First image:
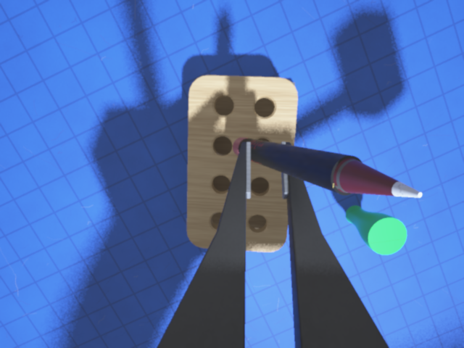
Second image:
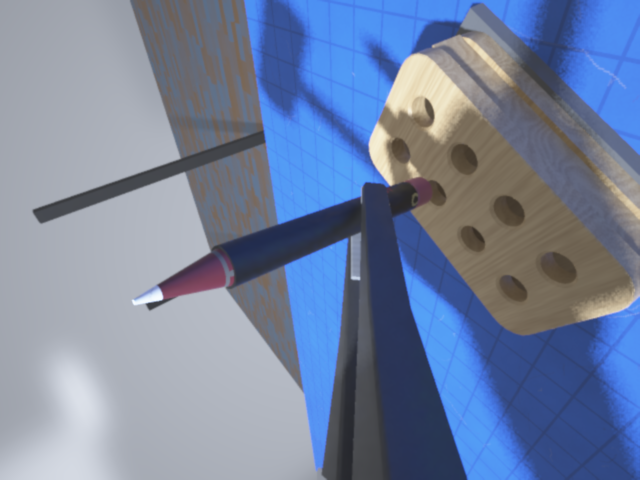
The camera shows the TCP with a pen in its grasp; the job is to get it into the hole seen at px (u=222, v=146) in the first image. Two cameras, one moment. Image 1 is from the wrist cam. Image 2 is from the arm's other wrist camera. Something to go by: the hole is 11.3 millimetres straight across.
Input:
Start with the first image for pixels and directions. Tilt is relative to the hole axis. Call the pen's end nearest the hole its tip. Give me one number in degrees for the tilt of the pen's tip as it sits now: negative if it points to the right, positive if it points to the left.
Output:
+21°
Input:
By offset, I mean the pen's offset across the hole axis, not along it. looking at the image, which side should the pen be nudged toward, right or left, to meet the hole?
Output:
left
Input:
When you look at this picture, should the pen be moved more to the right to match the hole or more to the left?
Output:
left
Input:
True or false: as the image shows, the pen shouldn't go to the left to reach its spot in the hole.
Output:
False
